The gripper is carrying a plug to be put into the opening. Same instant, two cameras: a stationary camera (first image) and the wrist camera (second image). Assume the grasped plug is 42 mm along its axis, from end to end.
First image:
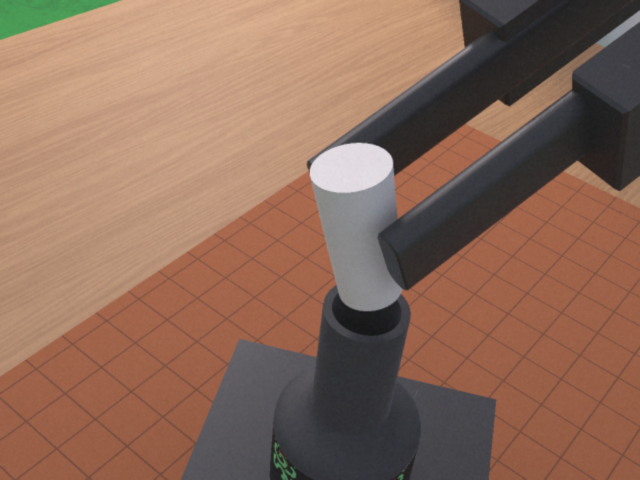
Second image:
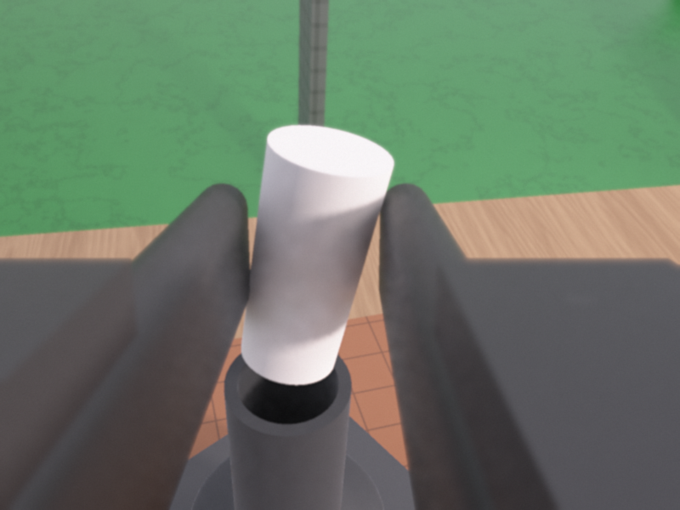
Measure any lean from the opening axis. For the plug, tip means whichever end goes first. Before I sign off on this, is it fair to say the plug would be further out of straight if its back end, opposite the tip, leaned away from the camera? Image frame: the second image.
Yes

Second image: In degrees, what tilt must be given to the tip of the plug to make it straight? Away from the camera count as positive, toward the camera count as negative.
+10°

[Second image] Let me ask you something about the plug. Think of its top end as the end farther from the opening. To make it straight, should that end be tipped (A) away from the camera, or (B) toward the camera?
B

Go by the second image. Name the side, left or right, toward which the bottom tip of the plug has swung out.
left

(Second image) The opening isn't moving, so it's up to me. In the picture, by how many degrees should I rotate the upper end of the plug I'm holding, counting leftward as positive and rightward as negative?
10°
